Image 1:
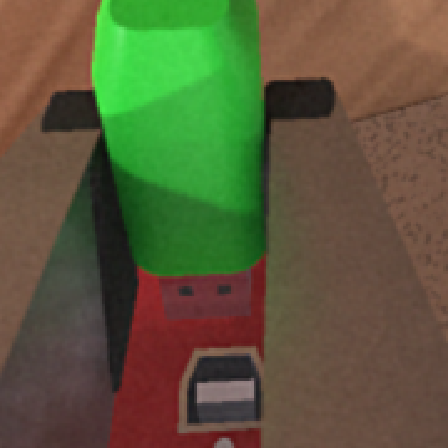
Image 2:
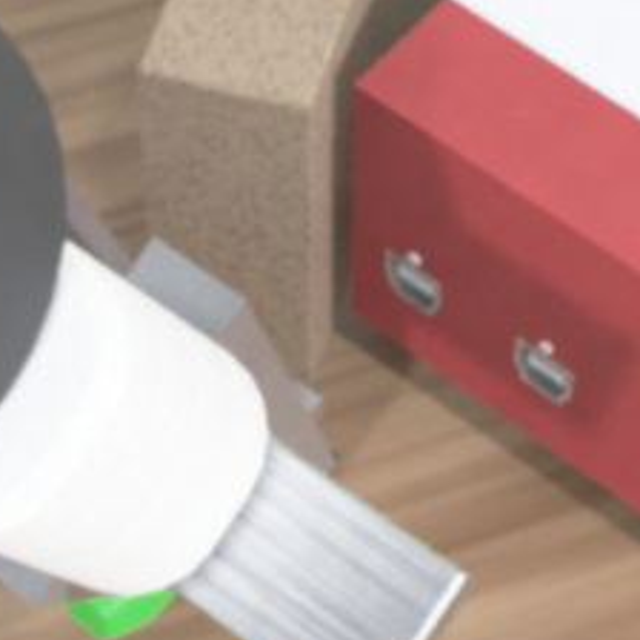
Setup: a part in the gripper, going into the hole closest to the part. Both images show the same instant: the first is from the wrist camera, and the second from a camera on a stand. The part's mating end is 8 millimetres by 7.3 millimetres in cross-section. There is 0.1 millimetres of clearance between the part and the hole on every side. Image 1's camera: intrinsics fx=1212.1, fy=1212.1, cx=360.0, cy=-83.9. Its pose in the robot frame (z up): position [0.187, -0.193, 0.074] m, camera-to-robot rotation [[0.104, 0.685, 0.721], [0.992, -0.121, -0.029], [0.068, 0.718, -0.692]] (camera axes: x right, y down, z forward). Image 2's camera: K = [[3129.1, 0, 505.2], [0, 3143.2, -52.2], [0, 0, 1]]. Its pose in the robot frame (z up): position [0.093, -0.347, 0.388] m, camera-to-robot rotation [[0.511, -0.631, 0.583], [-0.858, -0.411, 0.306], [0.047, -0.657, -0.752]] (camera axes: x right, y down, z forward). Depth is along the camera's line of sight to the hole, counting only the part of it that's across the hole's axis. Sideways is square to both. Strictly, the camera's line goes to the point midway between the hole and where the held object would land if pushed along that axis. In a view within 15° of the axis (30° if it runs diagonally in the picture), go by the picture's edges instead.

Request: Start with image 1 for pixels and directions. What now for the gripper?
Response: It's lined up and straight, so push it straight in.
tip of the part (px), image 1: (209, 283)
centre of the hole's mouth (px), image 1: (224, 388)
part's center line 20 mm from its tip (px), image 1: (194, 170)
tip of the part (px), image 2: (302, 395)
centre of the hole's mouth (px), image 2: (412, 284)
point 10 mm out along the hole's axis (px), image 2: (368, 329)
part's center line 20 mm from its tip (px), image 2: (206, 491)
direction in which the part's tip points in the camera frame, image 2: [0.62, -0.57, 0.54]
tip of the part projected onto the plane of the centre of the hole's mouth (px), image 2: (412, 284)
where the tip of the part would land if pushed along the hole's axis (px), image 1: (224, 387)
